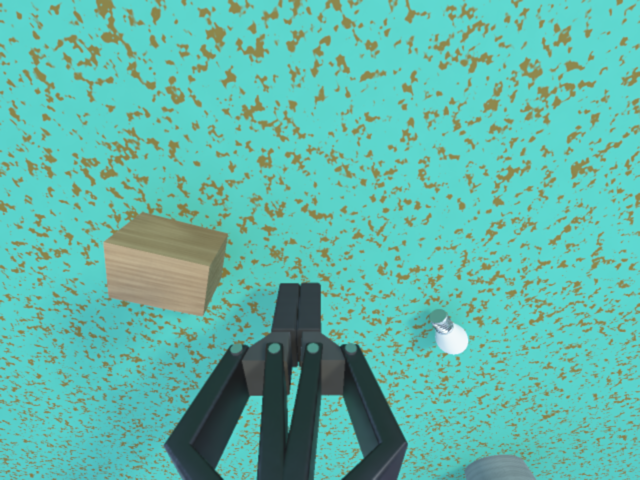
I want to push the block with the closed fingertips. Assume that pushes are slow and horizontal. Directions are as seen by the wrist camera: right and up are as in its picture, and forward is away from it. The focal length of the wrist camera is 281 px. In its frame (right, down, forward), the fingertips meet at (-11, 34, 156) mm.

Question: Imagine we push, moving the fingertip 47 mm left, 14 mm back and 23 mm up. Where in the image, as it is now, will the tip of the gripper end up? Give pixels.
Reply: (205, 261)

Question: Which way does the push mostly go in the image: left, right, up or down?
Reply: left

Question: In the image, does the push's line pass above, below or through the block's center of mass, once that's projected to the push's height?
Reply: Above it

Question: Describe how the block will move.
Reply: It slides, and turns counterclockwise by about 20° (seen from above).
